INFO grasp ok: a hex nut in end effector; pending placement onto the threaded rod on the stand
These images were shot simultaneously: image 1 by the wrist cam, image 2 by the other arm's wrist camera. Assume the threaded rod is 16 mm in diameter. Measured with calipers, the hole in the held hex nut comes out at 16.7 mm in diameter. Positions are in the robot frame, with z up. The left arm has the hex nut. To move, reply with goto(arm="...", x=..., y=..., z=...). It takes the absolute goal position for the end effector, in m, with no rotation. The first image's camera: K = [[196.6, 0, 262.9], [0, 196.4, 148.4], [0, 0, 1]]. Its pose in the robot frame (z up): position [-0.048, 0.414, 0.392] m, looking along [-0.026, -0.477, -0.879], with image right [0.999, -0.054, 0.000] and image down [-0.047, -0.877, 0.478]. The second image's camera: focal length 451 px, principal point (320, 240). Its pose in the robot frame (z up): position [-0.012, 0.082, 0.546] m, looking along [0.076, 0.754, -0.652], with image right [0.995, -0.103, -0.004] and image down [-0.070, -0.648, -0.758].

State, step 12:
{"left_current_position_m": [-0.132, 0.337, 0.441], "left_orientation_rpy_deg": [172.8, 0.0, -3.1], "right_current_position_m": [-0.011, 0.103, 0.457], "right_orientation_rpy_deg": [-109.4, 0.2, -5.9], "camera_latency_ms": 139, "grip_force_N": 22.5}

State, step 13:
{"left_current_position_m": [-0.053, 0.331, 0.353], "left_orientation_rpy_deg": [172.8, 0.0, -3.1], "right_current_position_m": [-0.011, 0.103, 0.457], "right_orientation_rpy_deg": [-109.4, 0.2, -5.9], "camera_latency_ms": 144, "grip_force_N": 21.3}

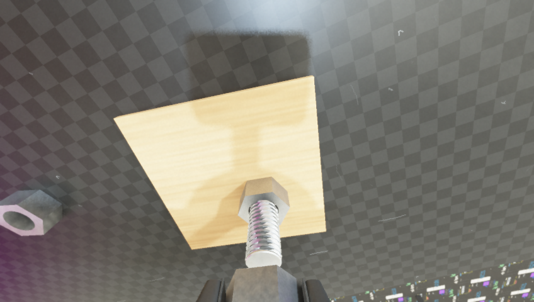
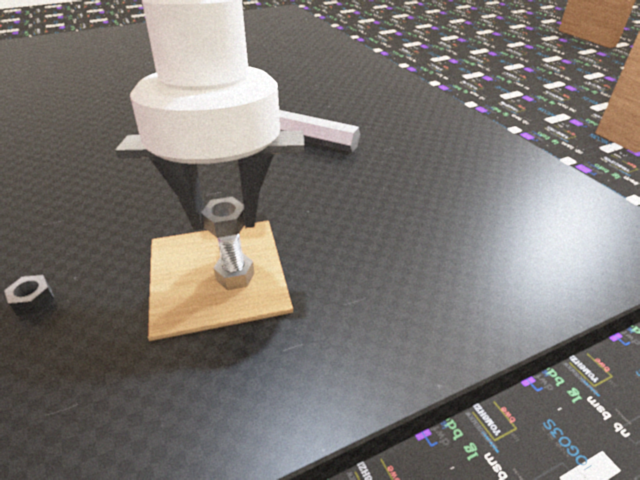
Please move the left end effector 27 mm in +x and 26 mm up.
goto(arm="left", x=-0.026, y=0.331, z=0.379)
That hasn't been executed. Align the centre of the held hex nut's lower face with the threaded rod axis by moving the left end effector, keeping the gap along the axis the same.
goto(arm="left", x=-0.053, y=0.331, z=0.353)
